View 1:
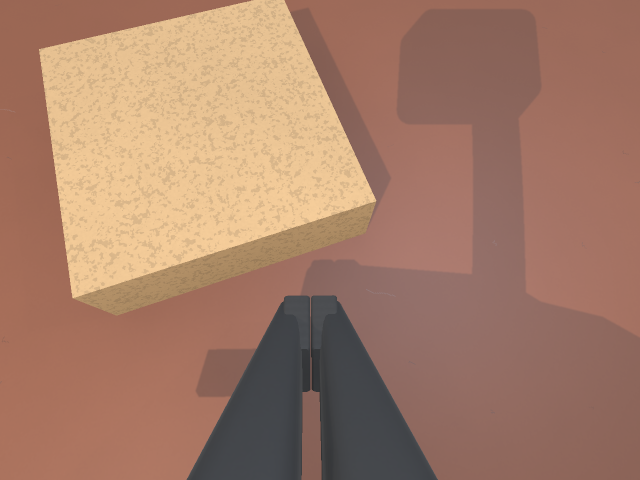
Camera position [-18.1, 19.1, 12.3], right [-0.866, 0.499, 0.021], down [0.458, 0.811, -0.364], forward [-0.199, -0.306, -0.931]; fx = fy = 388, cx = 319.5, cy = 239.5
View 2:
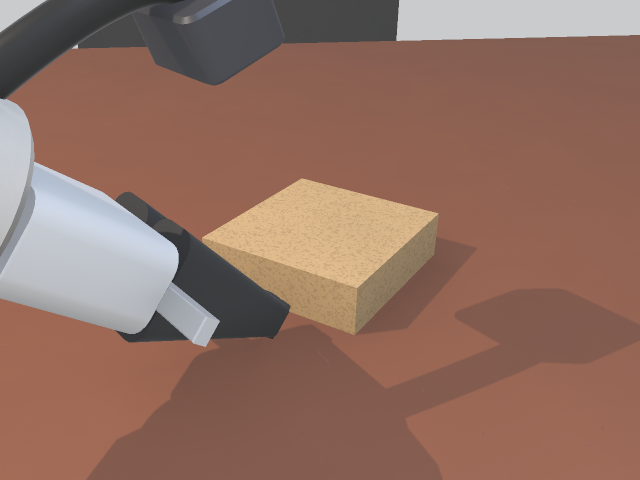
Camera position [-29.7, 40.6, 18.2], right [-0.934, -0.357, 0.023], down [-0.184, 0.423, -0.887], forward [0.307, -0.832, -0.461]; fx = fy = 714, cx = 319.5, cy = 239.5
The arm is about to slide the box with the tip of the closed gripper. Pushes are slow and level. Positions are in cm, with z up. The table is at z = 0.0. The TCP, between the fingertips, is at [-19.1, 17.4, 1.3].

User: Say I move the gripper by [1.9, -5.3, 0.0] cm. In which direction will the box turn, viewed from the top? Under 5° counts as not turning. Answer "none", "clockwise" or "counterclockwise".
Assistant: clockwise

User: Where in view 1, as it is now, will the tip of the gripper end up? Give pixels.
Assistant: [174, 199]
